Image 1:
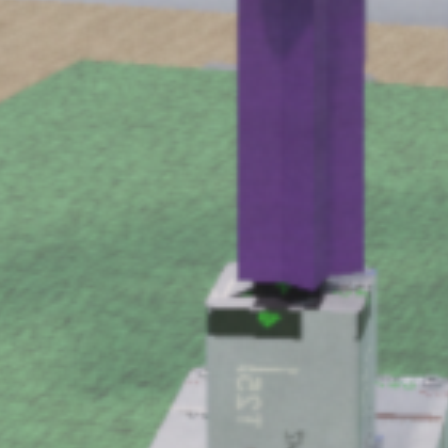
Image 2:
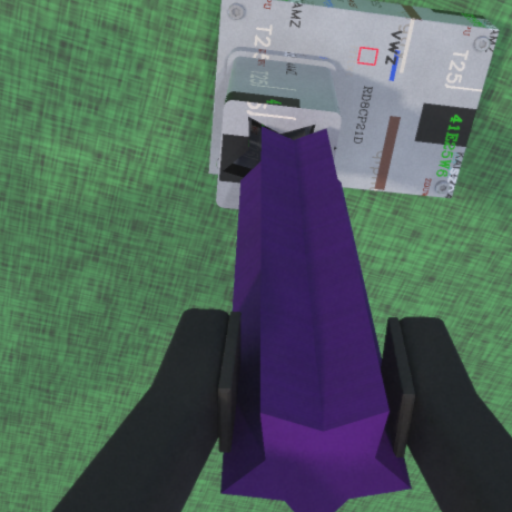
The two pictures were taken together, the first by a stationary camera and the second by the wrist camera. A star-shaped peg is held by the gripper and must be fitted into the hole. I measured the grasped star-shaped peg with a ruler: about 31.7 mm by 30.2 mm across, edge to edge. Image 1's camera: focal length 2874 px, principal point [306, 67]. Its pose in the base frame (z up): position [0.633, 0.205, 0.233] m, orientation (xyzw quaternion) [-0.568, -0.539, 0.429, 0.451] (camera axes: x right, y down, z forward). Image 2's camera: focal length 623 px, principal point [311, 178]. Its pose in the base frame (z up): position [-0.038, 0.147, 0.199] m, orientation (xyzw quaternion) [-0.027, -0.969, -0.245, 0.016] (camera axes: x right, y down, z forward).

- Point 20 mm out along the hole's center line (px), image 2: [276, 193]
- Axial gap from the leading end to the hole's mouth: 2.4 mm
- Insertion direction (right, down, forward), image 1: [0.00, 0.97, 0.22]
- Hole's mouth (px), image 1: [292, 286]
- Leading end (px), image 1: [295, 271]
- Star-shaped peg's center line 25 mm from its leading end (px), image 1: [295, 171]
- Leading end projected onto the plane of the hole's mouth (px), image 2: [291, 163]
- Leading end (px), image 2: [292, 167]
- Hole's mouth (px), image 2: [276, 161]
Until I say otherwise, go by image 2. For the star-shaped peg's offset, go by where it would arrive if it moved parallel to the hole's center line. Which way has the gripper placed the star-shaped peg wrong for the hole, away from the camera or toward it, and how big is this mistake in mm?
Away from the camera, 0.8 mm.
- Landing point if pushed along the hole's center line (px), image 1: [295, 281]
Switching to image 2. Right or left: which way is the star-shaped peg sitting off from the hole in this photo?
right
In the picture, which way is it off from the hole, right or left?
right
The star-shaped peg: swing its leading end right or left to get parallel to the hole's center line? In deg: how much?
1° right
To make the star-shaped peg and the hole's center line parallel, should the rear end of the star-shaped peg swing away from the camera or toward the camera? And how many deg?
0°
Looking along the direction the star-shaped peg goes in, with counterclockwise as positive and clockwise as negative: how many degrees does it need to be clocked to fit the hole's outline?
-5°
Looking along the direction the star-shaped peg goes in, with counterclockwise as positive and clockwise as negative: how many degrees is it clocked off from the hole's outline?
5°
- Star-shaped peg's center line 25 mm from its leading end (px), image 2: [295, 208]
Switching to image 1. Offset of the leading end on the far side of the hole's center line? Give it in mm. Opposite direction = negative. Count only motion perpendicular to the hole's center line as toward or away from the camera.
4.7
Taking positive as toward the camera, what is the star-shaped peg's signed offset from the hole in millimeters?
-4.7 mm
